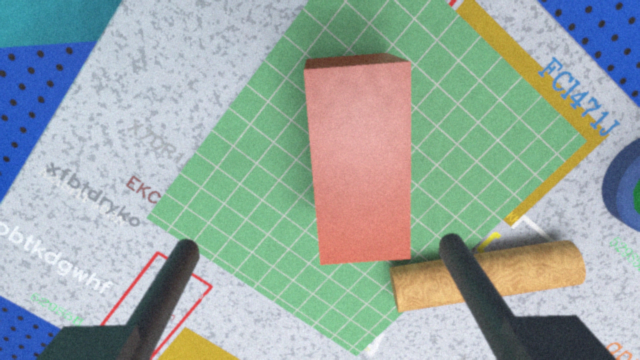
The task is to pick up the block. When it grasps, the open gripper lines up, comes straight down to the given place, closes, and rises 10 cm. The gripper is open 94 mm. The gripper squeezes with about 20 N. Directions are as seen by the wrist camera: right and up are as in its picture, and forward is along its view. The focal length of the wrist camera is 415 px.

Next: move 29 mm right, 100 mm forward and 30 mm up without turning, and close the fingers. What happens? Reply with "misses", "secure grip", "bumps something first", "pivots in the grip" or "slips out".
misses

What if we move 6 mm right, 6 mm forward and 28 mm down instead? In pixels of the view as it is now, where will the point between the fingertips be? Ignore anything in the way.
[334, 315]

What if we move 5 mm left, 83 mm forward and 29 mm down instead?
[310, 275]
